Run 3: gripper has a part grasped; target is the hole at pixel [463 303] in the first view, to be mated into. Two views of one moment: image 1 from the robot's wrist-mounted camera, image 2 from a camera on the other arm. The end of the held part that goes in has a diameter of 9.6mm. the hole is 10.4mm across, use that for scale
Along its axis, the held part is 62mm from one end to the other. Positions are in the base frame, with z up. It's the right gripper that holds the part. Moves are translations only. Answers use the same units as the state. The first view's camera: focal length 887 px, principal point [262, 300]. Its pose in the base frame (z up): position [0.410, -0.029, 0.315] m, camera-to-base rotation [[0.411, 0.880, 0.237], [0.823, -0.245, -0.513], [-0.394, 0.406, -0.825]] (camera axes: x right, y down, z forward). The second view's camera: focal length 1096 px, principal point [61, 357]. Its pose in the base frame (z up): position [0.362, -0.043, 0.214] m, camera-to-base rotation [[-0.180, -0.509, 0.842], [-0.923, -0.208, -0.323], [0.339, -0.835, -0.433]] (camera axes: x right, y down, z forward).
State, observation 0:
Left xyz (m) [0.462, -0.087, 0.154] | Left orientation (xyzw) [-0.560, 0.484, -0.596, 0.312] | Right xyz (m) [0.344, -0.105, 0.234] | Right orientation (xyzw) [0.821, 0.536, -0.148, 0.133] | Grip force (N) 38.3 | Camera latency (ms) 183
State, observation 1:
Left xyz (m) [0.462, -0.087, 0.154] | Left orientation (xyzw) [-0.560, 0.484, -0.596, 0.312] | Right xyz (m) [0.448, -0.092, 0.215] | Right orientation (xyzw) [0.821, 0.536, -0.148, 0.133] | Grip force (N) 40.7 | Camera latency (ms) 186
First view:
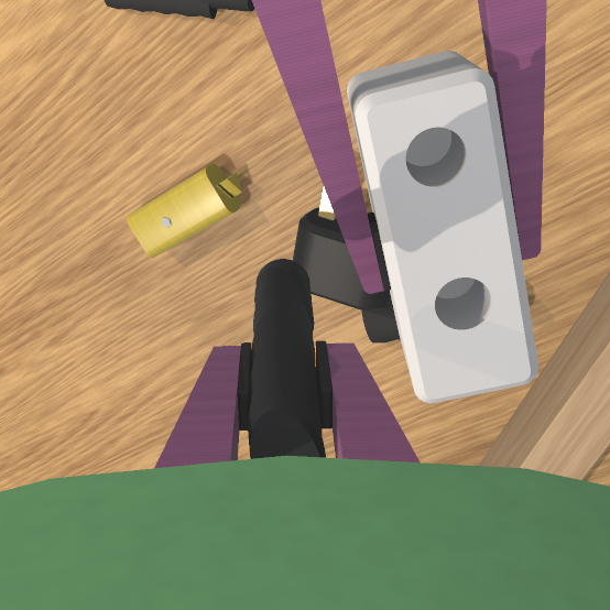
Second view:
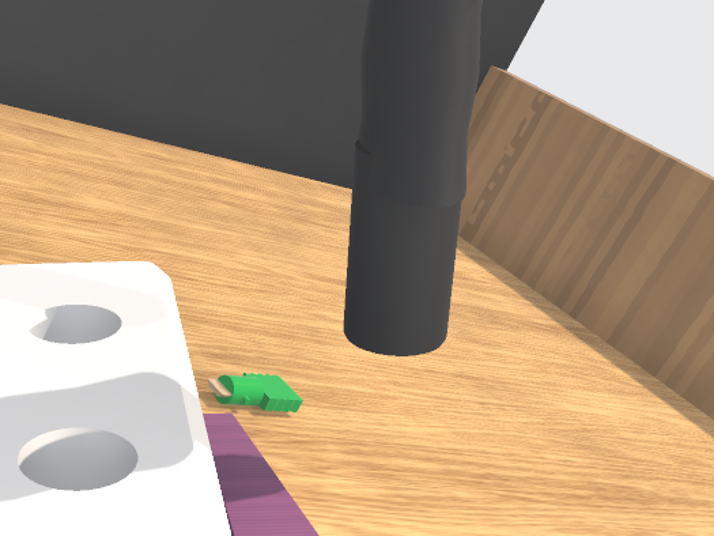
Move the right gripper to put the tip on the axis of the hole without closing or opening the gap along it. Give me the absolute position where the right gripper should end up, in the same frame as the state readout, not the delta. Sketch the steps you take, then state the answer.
Now at [0.448, -0.092, 0.215]
Move by [0.018, 0.026, -0.012]
x: 0.448 + 0.018 = 0.466
y: -0.092 + 0.026 = -0.066
z: 0.215 - 0.012 = 0.203
Answer: [0.466, -0.066, 0.203]
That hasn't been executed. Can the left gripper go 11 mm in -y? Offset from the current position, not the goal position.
[0.000, -0.011, 0.000]
